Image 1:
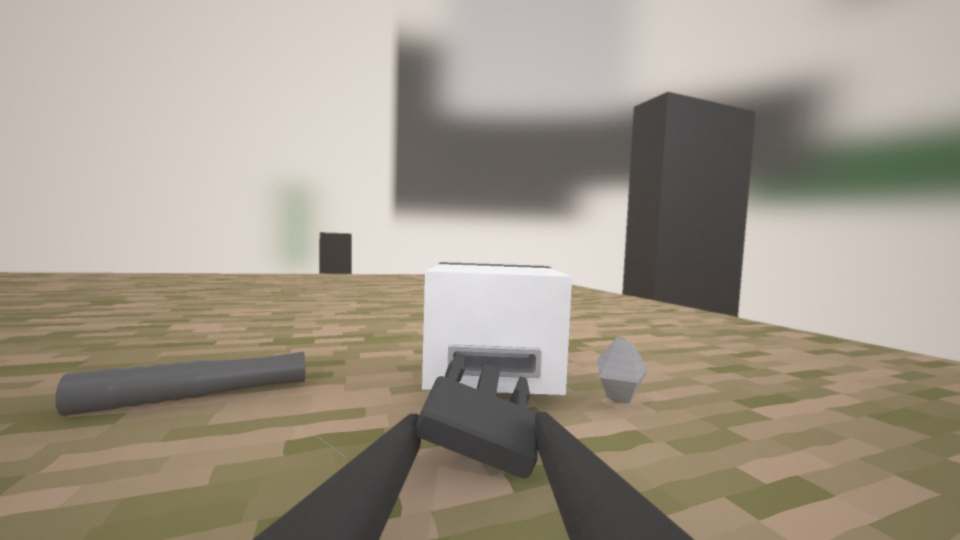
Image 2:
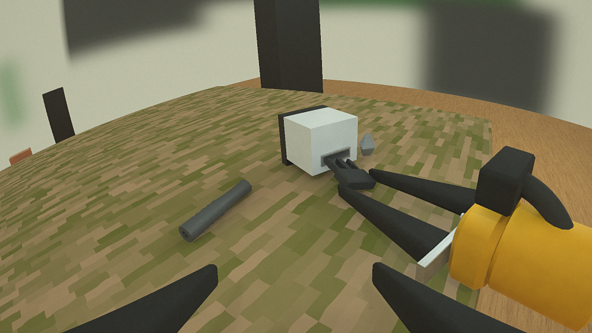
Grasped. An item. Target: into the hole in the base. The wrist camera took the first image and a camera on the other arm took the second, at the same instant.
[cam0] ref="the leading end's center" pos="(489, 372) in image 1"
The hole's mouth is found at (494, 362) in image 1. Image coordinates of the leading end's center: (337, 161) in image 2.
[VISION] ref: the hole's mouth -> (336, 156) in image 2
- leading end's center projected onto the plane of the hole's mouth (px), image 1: (489, 369)
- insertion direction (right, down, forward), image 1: [0.01, -0.07, 1.00]
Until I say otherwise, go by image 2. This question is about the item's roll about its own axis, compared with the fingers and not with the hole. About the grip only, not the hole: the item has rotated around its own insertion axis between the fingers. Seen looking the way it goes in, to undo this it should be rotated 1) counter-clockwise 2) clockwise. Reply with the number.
1
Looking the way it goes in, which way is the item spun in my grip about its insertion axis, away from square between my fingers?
Clockwise
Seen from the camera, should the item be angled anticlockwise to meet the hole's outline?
Yes
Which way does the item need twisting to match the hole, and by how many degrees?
Counterclockwise, 18°
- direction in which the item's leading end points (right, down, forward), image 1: [0.13, -0.25, 0.96]
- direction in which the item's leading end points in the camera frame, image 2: [-0.43, -0.54, 0.72]
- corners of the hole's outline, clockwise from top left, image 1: (453, 350), (536, 354), (535, 373), (452, 370)
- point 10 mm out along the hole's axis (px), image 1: (495, 370)
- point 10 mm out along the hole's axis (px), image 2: (343, 159)
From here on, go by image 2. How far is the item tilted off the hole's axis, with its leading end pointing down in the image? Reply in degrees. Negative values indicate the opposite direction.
-12
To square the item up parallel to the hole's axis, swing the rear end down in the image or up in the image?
up
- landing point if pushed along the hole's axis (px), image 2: (335, 159)
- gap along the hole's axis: 3.5 mm
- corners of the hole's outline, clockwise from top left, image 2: (323, 157), (349, 148), (349, 155), (323, 164)
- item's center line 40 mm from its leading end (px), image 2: (360, 184)
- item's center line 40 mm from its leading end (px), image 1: (475, 441)
